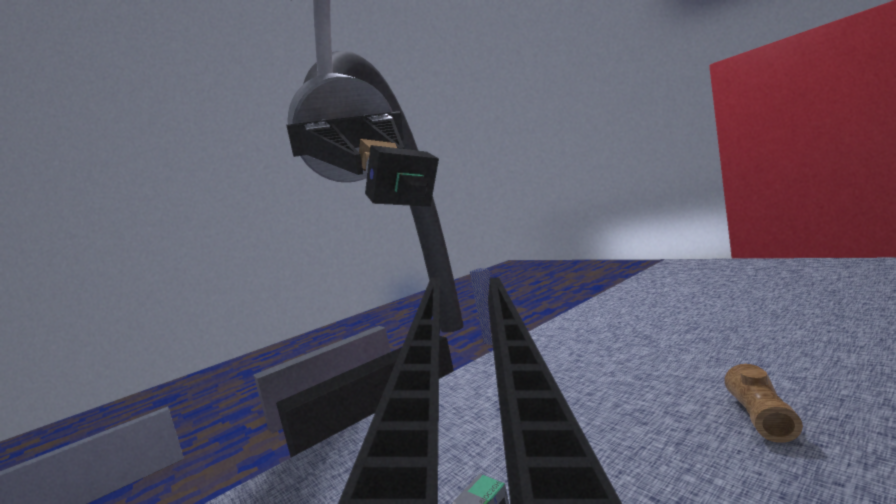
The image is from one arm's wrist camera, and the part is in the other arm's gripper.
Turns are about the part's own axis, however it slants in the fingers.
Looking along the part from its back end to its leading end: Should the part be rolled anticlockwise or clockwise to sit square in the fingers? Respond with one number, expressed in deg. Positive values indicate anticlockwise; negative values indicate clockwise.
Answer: -15

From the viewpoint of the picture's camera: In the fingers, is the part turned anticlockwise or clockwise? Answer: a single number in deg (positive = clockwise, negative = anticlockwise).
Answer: 15

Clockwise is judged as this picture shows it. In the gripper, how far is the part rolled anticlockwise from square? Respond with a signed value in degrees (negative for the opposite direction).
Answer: -15

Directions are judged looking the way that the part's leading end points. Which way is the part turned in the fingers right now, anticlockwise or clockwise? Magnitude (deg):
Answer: Anticlockwise, 15°
